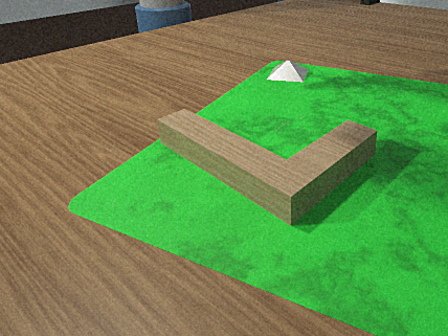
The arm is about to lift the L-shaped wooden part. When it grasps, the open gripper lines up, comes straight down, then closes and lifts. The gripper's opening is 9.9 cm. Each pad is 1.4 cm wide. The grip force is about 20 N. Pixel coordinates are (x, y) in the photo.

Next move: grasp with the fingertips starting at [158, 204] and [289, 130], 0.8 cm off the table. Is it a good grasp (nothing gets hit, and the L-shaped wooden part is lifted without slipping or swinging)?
Yes.
